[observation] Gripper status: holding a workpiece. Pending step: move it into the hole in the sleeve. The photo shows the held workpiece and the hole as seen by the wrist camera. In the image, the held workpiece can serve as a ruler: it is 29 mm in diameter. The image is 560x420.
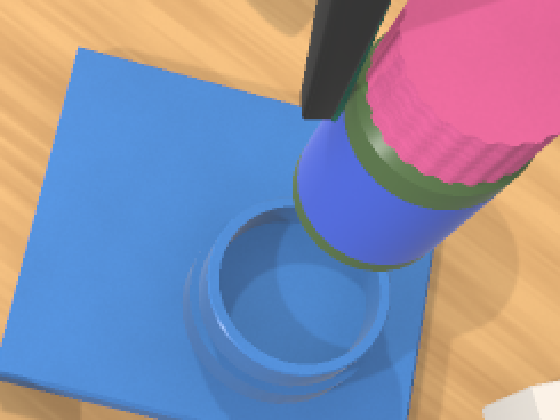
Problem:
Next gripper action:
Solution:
It's lined up and straight, so guide it straight in.
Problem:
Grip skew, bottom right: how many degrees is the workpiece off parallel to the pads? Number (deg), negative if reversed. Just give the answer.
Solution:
-6
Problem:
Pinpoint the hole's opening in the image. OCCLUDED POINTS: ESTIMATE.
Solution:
[300, 283]
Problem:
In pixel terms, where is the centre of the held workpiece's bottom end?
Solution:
[367, 199]
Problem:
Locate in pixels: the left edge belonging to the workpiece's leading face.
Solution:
[299, 195]
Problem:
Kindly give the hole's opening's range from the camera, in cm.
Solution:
22.1 cm
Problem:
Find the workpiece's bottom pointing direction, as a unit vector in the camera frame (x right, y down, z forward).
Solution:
[-0.12, 0.21, 0.97]
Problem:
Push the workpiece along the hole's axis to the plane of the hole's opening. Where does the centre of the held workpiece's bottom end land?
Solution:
[300, 274]
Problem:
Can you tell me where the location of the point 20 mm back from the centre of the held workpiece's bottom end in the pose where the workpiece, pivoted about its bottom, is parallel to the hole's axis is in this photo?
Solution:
[412, 147]
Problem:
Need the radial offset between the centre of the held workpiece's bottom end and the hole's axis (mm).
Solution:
2.2
